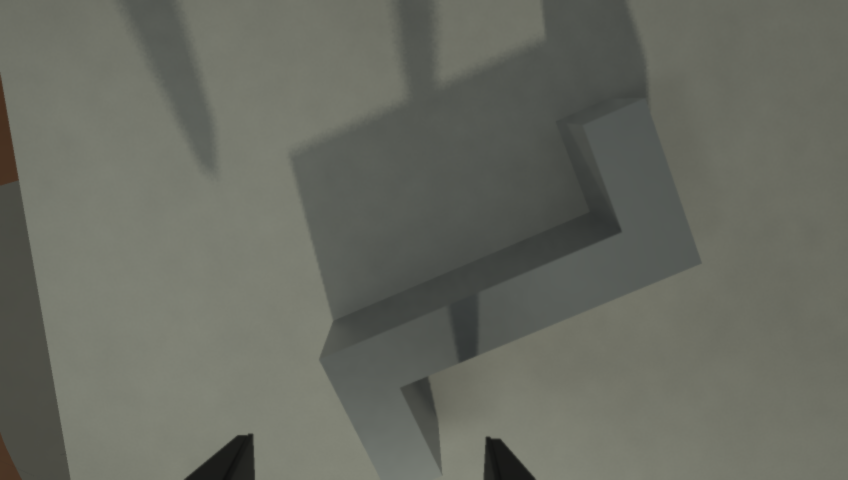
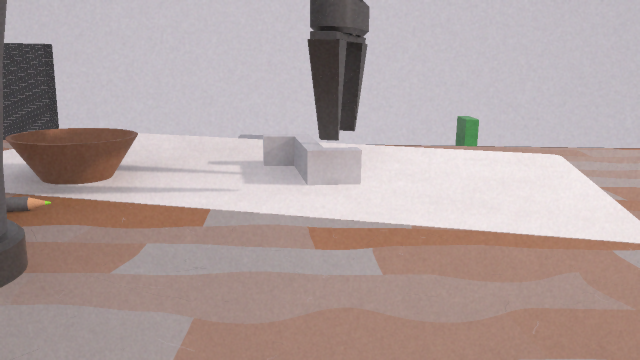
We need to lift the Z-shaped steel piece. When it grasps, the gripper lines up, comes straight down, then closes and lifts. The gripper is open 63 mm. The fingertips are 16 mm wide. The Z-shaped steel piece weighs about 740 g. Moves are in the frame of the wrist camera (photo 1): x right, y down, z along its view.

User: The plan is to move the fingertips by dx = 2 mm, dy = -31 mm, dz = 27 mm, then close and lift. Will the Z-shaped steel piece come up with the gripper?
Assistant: No.

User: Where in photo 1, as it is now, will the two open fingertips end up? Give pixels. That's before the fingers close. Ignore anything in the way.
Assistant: (286, 330) and (483, 333)
